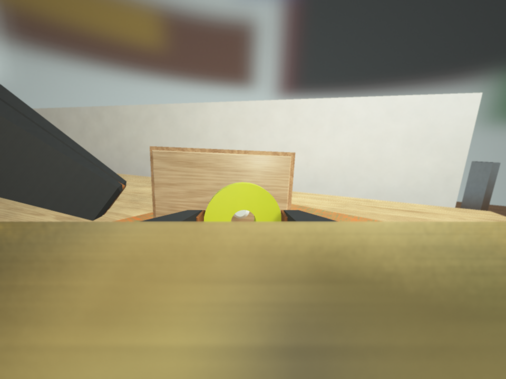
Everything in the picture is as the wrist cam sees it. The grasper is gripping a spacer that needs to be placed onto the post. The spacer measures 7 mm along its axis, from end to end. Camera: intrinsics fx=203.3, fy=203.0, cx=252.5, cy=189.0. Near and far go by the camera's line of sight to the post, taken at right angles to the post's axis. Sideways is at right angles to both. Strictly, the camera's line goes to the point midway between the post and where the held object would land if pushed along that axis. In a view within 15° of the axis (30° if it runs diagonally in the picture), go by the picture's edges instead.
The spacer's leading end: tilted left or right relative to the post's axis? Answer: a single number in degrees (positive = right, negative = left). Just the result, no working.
-10

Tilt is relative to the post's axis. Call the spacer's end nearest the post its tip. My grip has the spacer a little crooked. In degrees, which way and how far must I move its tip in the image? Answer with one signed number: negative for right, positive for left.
-10°

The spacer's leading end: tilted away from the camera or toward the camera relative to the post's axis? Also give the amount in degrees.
away, 6°

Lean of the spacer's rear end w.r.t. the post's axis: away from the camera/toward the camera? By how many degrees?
toward, 6°

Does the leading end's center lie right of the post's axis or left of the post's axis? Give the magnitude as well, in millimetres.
right, 3 mm

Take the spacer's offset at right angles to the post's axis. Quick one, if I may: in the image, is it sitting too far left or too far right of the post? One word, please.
right
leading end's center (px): [242, 218]
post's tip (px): [239, 210]
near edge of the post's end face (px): [242, 205]
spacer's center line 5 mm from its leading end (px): [243, 221]
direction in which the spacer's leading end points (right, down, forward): [-0.13, -0.14, 0.98]
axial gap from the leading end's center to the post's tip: 11 mm
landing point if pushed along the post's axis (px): [244, 213]
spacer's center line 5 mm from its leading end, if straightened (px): [241, 221]
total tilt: 12°
